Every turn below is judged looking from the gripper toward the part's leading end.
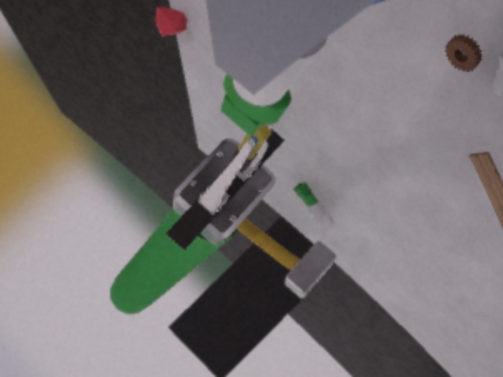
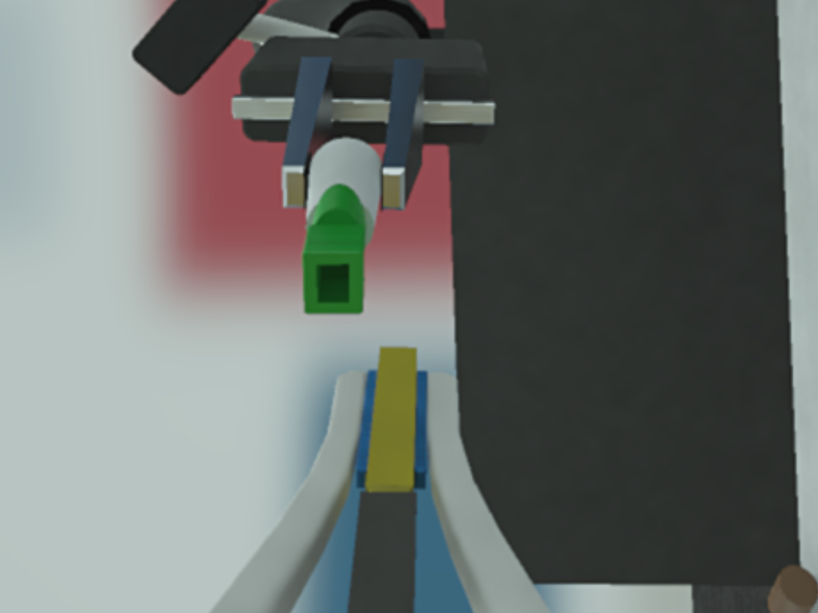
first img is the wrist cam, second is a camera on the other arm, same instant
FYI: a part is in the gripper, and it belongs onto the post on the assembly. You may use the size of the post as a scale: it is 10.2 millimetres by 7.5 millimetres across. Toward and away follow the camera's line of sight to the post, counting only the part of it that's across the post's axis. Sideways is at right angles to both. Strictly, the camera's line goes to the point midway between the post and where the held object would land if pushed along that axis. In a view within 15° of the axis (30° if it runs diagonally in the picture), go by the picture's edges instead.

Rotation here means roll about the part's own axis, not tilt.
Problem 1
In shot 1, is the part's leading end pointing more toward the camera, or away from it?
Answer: Away
